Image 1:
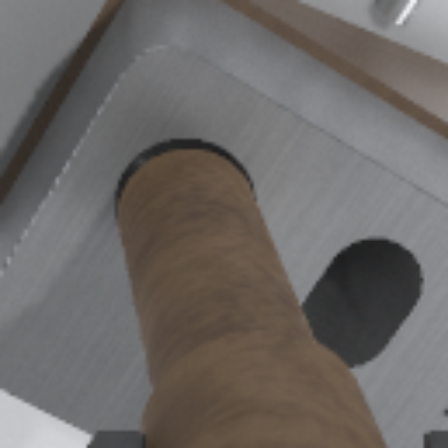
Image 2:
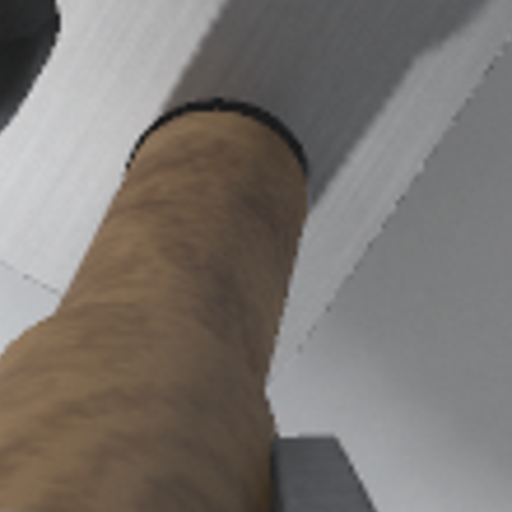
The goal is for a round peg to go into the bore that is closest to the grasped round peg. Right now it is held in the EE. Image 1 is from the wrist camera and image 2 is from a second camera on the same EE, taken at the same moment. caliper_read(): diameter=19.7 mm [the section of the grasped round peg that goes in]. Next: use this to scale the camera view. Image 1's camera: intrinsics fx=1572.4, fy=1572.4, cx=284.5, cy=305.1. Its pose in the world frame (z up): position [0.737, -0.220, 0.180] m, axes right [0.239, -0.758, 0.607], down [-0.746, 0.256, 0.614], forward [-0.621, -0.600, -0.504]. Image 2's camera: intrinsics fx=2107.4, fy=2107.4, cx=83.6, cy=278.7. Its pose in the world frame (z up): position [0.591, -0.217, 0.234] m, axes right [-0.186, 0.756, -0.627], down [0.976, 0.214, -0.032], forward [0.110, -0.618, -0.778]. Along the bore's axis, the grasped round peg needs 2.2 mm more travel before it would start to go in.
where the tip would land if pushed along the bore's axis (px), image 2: (217, 189)
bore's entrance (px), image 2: (217, 189)
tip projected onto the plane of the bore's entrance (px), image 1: (185, 206)
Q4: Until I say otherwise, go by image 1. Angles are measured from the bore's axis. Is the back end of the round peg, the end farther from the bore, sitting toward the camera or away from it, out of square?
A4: Away from it
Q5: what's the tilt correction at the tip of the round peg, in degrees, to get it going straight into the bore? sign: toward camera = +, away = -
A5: -2°
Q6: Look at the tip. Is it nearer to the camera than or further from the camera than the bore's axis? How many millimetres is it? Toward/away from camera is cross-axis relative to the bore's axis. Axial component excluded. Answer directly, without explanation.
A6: 0.0 mm
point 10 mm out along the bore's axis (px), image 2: (215, 221)
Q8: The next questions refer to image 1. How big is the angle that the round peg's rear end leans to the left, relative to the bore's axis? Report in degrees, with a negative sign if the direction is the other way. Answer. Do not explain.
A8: -5
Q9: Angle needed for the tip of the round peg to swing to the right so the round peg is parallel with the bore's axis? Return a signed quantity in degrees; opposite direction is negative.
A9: 5
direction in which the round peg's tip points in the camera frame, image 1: [-0.17, -0.43, 0.89]
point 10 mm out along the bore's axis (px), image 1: (187, 231)
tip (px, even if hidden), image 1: (186, 211)
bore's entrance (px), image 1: (185, 206)
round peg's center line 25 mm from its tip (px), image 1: (208, 284)
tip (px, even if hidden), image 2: (216, 196)
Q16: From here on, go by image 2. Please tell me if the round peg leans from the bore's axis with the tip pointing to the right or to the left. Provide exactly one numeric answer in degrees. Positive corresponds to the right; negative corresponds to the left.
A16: 5
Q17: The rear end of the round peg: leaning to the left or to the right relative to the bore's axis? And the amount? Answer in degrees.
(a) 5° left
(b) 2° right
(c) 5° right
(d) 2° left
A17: a
